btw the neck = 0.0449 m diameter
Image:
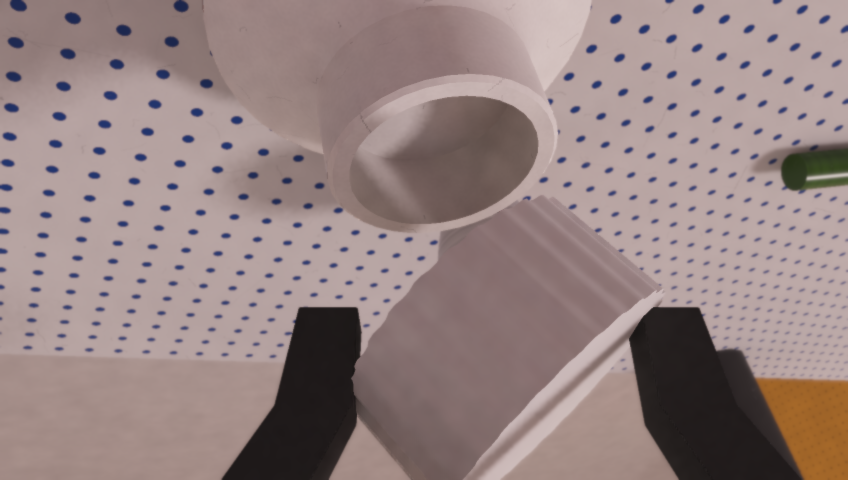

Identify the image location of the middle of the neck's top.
(445, 166)
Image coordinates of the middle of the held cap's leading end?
(460, 309)
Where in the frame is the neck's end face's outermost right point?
(554, 137)
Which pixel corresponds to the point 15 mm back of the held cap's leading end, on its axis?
(522, 370)
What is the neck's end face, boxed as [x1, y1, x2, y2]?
[332, 82, 554, 232]
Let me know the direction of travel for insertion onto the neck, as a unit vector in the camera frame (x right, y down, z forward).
[-0.19, -0.81, 0.55]
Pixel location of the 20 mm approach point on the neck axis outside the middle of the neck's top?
(468, 253)
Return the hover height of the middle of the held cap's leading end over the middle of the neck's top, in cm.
2.84
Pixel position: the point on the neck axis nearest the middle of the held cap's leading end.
(480, 293)
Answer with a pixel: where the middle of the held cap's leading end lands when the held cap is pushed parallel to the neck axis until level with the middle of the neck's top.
(428, 183)
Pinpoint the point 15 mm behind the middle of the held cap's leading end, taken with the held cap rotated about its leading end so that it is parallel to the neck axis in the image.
(481, 389)
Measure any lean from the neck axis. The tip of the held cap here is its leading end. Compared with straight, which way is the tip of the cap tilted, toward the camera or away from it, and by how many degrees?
Toward the camera, 8°
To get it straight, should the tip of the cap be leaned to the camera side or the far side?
Lean it 8° to the far side.
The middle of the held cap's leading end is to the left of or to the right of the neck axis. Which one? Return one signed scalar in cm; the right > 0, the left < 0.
-0.39
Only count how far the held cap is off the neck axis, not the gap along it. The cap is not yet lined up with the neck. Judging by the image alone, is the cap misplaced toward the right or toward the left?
Toward the left
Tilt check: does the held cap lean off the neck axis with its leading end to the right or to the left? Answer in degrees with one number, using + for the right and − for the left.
-30
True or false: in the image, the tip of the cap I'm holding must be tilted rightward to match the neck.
True
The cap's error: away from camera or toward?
Away from the camera.
